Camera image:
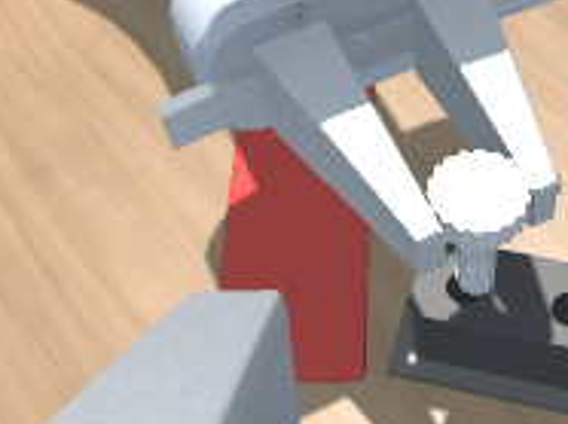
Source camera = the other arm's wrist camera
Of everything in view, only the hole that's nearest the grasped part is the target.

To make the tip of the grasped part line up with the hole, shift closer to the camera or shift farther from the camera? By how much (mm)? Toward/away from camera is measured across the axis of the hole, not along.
1.1 mm farther

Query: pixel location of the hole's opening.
(465, 287)

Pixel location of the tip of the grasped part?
(475, 279)

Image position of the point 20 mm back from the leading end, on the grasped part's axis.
(477, 237)

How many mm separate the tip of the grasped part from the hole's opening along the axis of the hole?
5.8 mm

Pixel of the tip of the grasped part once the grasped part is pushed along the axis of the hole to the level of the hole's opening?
(476, 290)

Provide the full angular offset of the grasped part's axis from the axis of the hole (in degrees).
2.0
